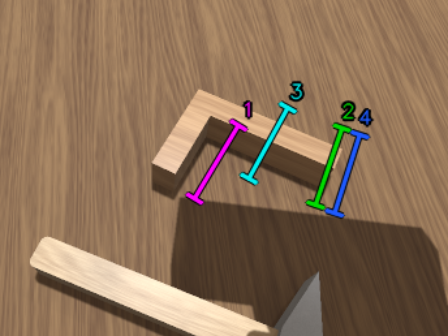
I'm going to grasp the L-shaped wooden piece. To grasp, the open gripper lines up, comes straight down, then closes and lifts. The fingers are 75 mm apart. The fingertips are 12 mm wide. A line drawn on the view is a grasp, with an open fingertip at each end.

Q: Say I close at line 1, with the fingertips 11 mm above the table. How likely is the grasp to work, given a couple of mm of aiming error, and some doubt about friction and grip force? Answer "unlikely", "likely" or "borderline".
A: unlikely
